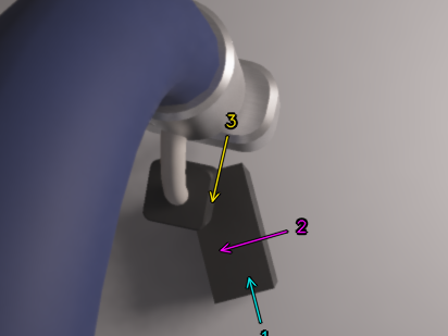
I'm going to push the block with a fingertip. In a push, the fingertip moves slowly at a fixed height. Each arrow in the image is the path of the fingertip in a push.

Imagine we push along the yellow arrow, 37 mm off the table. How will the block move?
It slides, and turns counterclockwise by about 10° (seen from above).
